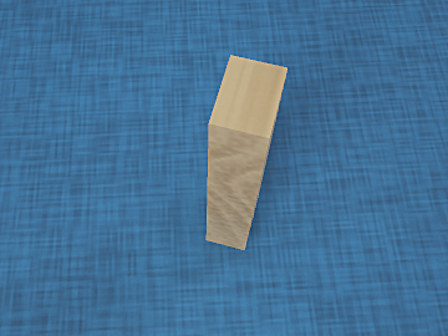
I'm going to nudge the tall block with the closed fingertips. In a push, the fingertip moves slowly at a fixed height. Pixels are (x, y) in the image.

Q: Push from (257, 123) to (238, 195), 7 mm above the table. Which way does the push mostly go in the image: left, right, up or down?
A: down

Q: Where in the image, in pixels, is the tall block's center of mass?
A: (238, 171)

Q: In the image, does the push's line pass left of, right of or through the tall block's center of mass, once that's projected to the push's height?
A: Through it

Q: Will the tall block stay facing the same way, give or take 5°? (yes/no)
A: yes
